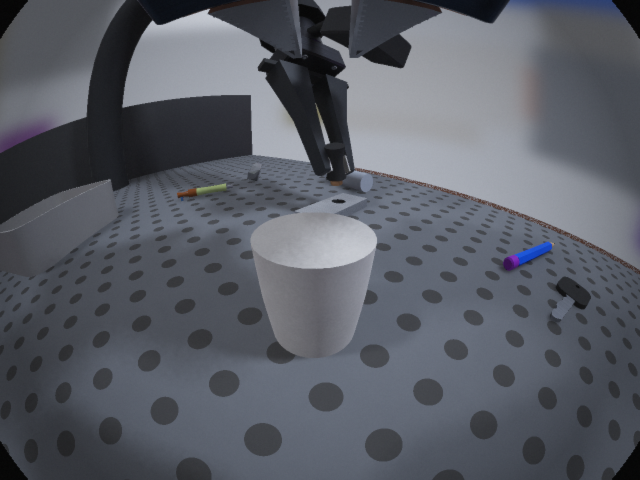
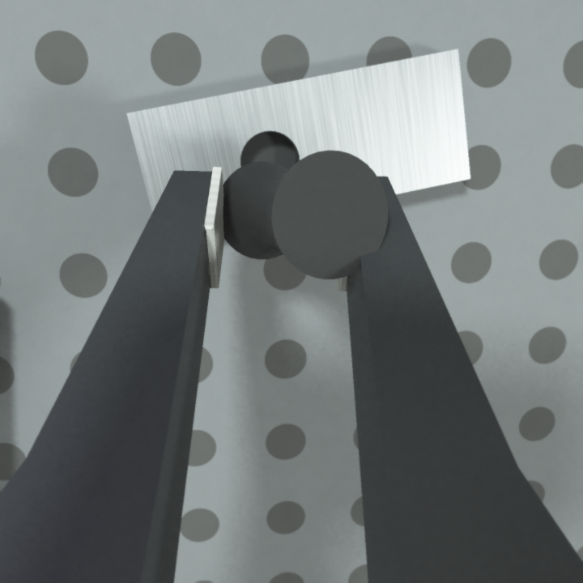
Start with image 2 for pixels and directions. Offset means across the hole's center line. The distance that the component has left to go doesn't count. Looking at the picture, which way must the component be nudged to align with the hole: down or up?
Up
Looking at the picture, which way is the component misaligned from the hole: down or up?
Down
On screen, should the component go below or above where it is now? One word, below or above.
above
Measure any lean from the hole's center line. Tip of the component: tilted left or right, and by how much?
Left by 14°
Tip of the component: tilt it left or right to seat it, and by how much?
Right by 14°
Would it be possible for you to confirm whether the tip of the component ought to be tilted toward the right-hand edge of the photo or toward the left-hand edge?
It ought to be tilted toward the right-hand edge.
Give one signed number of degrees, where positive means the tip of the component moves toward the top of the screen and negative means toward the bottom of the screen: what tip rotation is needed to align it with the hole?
7
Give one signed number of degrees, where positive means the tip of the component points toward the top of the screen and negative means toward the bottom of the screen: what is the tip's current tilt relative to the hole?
-7
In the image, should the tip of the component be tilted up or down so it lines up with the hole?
up
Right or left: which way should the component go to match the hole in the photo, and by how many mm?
Right, 4.4 mm
